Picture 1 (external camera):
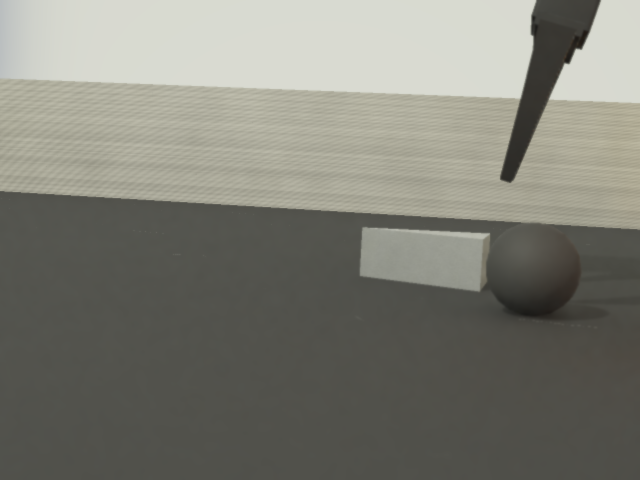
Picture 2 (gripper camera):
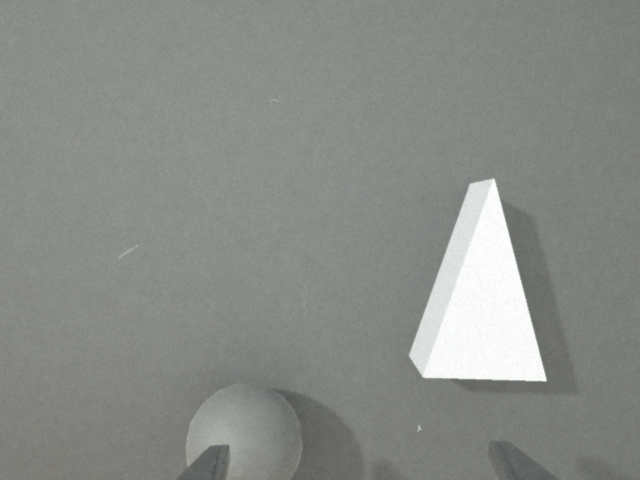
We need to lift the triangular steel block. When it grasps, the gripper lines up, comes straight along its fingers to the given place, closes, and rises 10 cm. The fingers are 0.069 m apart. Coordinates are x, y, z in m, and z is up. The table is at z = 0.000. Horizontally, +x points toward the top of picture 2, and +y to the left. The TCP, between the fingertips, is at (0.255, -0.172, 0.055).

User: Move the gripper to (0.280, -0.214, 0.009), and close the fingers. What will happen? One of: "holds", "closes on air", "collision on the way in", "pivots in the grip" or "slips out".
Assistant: holds

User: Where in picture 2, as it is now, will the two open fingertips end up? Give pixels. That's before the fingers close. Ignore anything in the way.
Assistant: (371, 322) and (565, 319)

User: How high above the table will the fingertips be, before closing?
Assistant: 0.009 m
